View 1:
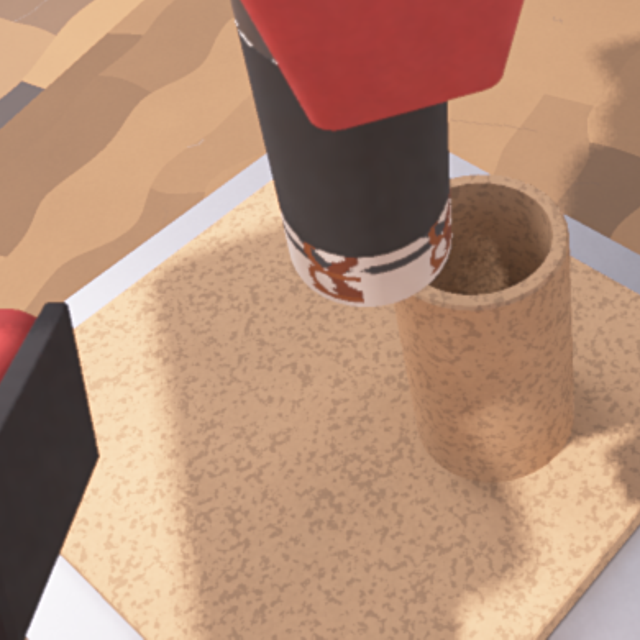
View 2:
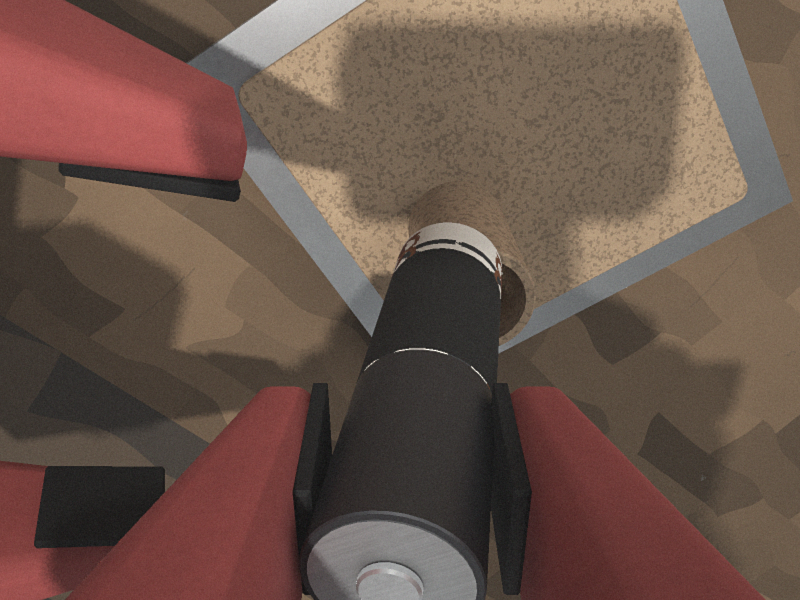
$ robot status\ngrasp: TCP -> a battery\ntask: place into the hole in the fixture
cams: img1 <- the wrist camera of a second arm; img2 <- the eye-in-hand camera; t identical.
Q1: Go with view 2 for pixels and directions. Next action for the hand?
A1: Tilt the battery's tail end 11 deg to the right, pivoting on its tip. Shift the battery 3.5 mm to the right and 15.3 mm further from the camera. Then slide it straight in.
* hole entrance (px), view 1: [476, 236]
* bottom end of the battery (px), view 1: [370, 238]
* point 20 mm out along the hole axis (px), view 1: [463, 117]
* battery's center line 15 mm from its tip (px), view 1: [360, 157]
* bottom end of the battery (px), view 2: [449, 269]
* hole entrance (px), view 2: [477, 303]
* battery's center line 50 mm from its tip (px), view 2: [411, 472]
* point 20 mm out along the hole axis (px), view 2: [493, 359]
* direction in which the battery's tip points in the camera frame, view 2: [0.14, -0.50, 0.86]
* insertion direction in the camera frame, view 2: [-0.05, -0.49, 0.87]
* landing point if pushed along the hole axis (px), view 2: [442, 240]
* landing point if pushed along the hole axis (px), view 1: [384, 309]
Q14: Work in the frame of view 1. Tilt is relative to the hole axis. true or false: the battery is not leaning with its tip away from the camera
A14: false
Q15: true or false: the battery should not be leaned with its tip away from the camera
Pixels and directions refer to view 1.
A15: true
